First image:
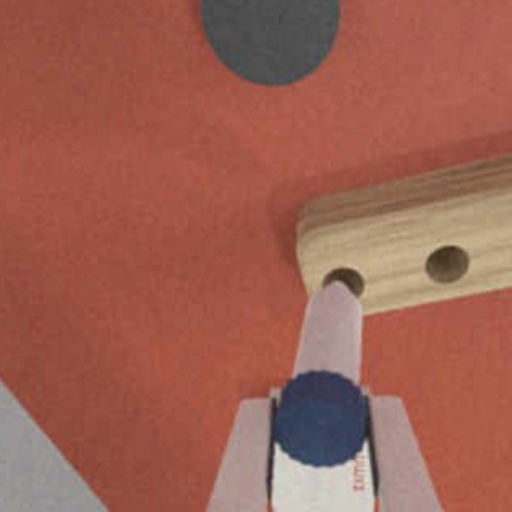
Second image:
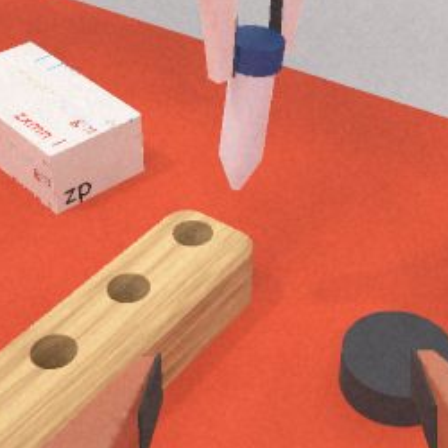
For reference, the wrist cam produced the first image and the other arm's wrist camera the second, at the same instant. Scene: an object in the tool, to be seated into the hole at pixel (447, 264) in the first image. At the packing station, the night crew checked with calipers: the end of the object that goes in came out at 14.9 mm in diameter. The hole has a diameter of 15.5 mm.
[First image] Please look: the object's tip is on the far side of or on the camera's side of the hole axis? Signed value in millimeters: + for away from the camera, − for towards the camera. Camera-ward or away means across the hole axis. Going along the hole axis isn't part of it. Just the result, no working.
-22.8
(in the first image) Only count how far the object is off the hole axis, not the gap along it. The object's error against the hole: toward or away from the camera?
Toward
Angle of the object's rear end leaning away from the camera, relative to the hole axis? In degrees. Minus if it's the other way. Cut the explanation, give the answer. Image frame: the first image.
-4
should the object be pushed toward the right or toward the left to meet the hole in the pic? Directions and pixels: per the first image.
toward the right
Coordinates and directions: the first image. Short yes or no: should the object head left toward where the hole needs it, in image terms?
No
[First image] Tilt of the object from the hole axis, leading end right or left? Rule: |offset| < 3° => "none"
right
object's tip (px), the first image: (337, 286)
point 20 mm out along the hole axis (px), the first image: (460, 297)
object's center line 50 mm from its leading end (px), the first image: (322, 407)
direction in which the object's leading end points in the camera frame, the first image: [0.11, -0.52, 0.85]
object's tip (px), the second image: (236, 187)
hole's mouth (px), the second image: (128, 287)
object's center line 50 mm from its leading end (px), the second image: (253, 60)
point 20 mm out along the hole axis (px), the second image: (125, 244)
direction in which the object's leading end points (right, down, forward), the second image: [-0.13, 0.83, 0.54]
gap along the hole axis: 31.7 mm
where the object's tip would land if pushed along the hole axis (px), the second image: (235, 255)
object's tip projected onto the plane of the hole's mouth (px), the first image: (333, 235)
